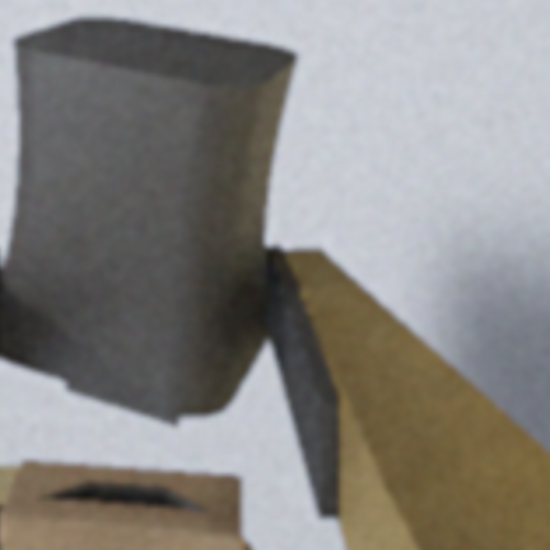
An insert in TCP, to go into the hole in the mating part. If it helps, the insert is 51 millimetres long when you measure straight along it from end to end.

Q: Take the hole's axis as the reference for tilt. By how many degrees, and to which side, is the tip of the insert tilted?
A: 7° to the left

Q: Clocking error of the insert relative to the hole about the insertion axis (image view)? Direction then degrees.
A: CW 15 deg

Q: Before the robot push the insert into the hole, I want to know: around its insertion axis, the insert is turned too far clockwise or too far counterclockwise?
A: Too far clockwise
